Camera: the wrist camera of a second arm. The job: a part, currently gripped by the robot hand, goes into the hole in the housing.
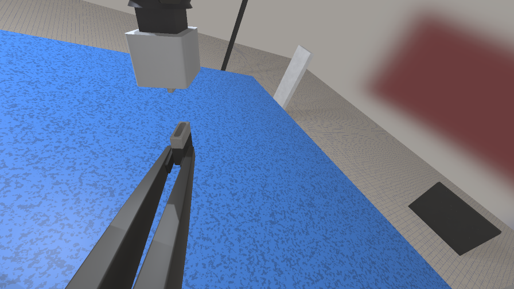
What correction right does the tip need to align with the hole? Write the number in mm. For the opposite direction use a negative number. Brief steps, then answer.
Tip at (174, 87), hole at (180, 129)
Gap along the axis ≈ 29.7 mm
Pushed straight in, it lands at (180, 127)
Its miss has a component of 0.3 px right
Scale that way ≈ 1.46 px/mm
Offset = 0.3 / 1.46 = 0.2 mm
=> -0.2
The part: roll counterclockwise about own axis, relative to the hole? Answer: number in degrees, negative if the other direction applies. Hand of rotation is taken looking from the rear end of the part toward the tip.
0
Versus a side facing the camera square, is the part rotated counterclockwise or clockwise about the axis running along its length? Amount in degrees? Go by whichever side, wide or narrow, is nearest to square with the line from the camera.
Clockwise, 19°
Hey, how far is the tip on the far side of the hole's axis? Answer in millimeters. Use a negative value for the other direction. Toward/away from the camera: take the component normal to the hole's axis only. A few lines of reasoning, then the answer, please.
Tip at (174, 87), hole at (180, 129)
Gap along the axis ≈ 29.7 mm
Pushed straight in, it lands at (180, 127)
Its miss has a component of 1.7 px farther from the camera
Scale that way ≈ 0.68 px/mm
Offset = 1.7 / 0.68 = 2.5 mm
=> +2.5
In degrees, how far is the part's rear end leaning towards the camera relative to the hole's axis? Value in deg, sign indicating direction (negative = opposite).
0
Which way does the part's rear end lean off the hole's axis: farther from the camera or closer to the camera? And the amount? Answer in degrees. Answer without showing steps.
0°
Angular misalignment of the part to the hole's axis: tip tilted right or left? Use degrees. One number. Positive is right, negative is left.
0
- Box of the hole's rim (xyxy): [172, 122, 186, 136]
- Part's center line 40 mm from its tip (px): (163, 17)
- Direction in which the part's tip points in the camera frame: [-0.06, 0.83, 0.55]
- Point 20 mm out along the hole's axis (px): (176, 103)
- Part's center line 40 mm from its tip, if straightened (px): (163, 17)
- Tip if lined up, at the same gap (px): (174, 89)
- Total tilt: 0°
